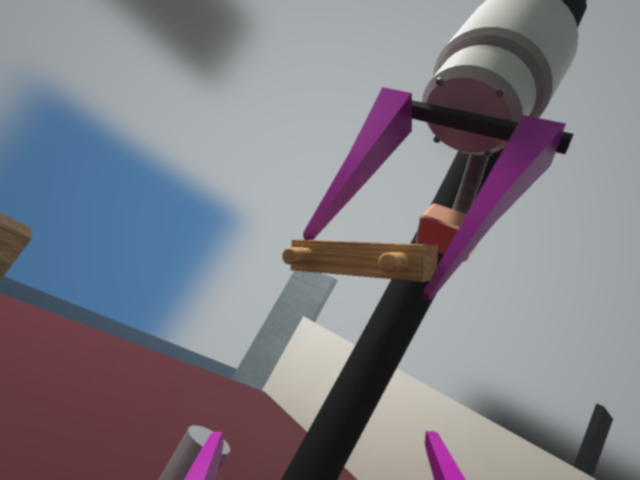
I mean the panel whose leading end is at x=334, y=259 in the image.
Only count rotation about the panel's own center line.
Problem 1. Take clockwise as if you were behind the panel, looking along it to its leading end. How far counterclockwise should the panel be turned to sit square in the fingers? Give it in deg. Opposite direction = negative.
+20

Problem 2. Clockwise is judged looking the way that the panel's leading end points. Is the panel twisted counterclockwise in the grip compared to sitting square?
No

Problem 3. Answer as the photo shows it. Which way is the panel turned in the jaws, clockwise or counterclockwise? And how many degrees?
Counterclockwise, 20 deg

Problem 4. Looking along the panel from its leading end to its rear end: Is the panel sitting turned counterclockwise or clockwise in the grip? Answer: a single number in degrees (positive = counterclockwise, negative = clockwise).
+20
